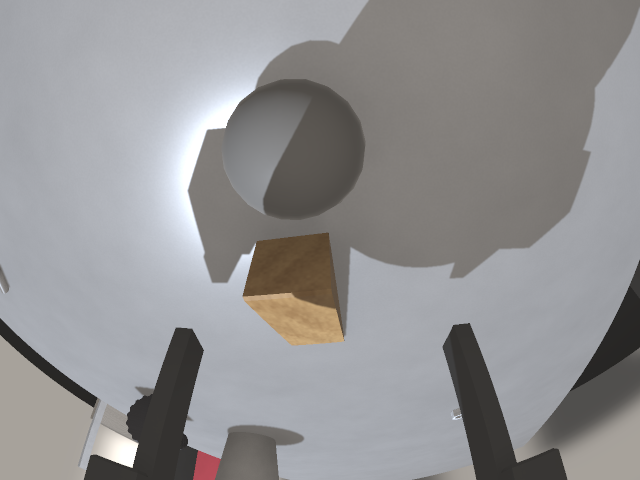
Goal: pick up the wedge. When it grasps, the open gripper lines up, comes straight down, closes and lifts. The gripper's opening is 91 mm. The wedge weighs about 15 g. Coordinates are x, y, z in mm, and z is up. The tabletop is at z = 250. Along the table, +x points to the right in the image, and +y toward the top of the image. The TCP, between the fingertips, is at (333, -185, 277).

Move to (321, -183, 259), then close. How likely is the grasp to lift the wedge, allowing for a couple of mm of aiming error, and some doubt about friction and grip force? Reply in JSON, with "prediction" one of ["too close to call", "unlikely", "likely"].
{"prediction": "likely"}

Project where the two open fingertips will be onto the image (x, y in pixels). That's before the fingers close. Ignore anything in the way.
(181, 299) and (408, 298)

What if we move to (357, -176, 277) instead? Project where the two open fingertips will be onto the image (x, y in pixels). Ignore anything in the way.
(256, 328) and (508, 314)
